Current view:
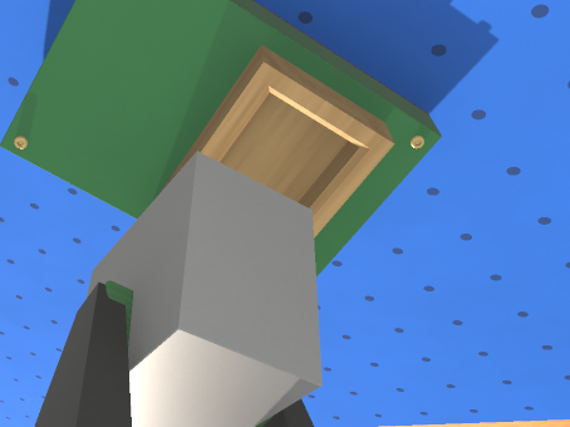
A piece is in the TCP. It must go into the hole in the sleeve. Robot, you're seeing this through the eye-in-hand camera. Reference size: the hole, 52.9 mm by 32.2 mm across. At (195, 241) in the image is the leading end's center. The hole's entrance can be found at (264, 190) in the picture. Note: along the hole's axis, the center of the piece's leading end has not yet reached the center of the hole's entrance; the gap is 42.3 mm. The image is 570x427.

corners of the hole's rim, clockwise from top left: (270, 94), (360, 150), (259, 272), (175, 226)
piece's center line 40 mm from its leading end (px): (181, 387)
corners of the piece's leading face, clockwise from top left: (197, 150), (312, 209), (194, 312), (92, 269)
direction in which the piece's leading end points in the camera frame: [0.07, -0.72, 0.69]
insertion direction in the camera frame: [0.04, -0.51, 0.86]
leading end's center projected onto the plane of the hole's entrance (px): (202, 162)
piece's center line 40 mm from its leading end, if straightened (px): (186, 353)
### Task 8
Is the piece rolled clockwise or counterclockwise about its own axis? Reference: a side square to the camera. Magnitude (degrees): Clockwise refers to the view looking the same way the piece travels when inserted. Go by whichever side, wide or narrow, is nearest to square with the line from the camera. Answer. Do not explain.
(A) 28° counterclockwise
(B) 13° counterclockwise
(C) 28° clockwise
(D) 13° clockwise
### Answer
C
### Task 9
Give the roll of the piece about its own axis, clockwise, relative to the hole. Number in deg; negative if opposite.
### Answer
1
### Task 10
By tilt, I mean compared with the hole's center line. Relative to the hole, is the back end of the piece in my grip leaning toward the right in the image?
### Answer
No
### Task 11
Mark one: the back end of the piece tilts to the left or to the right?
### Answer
left
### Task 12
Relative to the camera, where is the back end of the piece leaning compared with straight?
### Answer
Away from the camera
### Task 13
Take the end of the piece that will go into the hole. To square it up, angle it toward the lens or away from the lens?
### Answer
Away from the lens
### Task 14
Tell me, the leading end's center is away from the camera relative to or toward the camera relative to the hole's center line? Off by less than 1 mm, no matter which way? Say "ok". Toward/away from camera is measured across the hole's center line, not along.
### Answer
toward
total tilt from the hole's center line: 16°
